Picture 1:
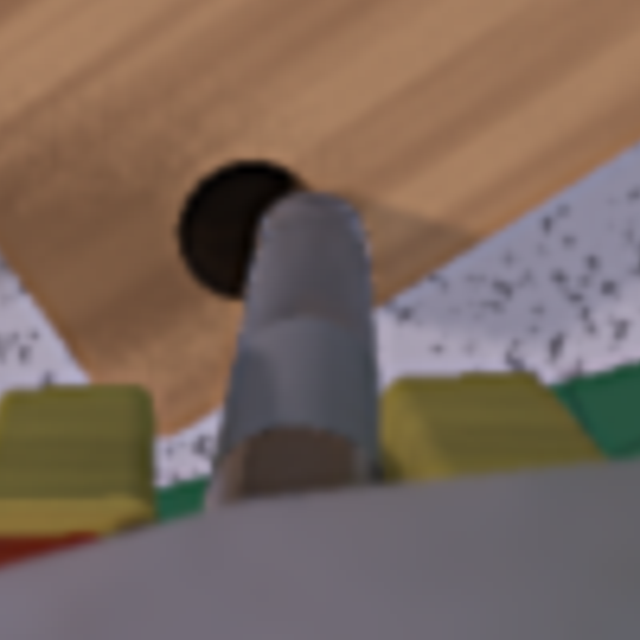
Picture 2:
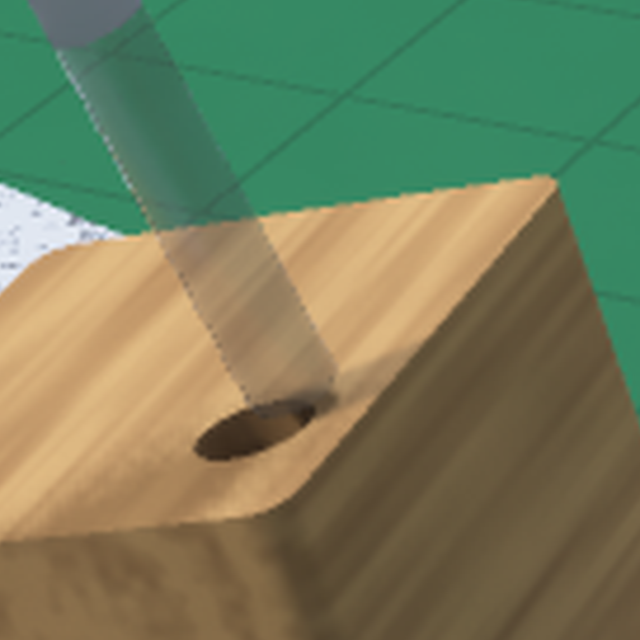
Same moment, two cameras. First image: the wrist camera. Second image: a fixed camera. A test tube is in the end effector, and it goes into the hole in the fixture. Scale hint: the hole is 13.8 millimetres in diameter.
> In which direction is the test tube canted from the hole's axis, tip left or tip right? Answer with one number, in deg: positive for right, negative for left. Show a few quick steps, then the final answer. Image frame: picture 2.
Tip at [296, 392]
30 mm back along its center line: [172, 162]
If it were straight, that would be at [204, 140]
The difference has a component of 38.1 px left
At about 9.46 px/mm, that's 38.1 / 9.46 = 4.0 mm
Its rear end leans asin(4.0 / 30) = 8° that way, so its tip points right
Answer: 8
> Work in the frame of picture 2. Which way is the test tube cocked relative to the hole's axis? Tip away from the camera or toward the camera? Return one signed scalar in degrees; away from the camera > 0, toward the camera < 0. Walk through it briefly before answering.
If it were straight, the test tube would be seen about 69° from end-on
It's seen about 66° from end-on
Its rear end leans 69 - 66 = 3° toward the camera, so its tip points away from the camera
Answer: 3
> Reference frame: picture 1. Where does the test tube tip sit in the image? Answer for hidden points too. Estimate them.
[312, 244]
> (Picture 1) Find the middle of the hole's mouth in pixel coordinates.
[249, 231]
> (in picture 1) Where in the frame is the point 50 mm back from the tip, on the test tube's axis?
[303, 400]
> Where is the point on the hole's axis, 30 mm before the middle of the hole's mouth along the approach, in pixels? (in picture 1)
[290, 307]
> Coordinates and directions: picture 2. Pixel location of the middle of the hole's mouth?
[254, 429]
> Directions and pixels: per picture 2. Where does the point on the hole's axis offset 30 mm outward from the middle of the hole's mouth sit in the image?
[162, 178]
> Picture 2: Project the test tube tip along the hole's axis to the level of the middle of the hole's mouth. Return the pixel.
[301, 407]
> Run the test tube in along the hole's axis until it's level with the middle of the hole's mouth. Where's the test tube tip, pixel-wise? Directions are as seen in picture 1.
[309, 240]
